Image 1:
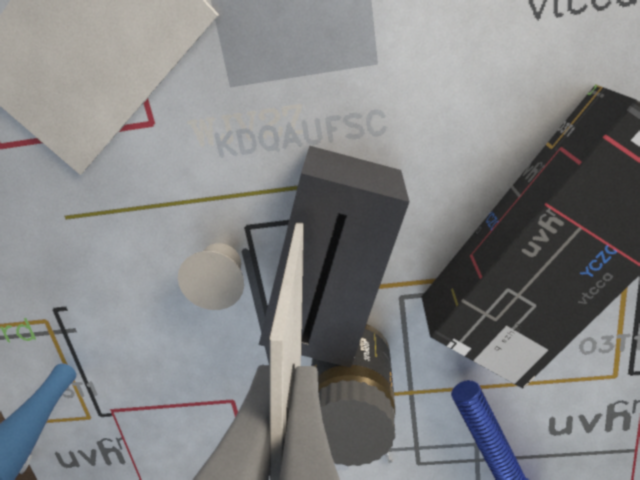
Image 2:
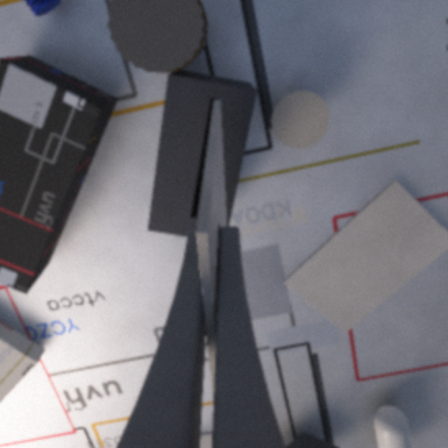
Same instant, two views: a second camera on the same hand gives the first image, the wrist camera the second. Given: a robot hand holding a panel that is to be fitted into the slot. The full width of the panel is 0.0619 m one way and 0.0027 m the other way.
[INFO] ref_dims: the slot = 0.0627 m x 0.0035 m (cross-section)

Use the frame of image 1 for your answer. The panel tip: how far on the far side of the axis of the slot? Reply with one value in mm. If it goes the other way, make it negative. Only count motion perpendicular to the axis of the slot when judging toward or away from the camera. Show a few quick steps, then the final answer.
Image 1: tip at (298, 300), slot at (322, 282)
Image 2: tip at (220, 164), slot at (203, 161)
Let g be the gap along the axis, d the offset away from image 1's camera, and s the offset to the right in image 1
s ≈ -8.4 mm
In image 1 it looks 7.8 mm out along the axis: 0.49 g + 0.87 d + 0.03 s = 7.8
In image 2 it looks 0.6 mm out along the axis: 0.28 g - 0.96 d + 0.05 s = 0.6
Solving: g = 12.1 mm, d = 2.5 mm
Answer: +2.5

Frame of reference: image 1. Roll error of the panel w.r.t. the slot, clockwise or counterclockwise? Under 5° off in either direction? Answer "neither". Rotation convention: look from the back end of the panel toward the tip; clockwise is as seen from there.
counterclockwise

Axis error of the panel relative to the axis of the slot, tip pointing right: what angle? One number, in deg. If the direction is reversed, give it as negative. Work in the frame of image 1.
-2

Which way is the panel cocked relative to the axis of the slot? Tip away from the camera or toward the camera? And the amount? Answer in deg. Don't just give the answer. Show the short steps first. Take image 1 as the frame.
If it were straight, the panel would be seen about 32° from end-on
It's seen about 22° from end-on
Its back end leans 32 - 22 = 10° toward the camera, so its tip points away from the camera
Answer: 10° away
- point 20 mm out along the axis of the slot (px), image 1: (319, 309)
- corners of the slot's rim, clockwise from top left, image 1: (338, 213), (346, 215), (308, 344), (300, 342)
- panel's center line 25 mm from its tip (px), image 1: (294, 327)
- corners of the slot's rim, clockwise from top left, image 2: (210, 97), (218, 98), (196, 218), (190, 217)
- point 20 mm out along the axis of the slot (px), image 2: (202, 173)
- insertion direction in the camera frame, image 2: [-0.01, -0.34, 0.94]
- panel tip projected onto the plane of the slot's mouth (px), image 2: (220, 157)
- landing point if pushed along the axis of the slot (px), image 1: (301, 285)

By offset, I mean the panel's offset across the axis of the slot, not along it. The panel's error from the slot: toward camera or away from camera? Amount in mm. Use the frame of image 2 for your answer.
Toward camera, 2.3 mm.

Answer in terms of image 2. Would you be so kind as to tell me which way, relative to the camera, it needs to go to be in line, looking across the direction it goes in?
Away from the camera
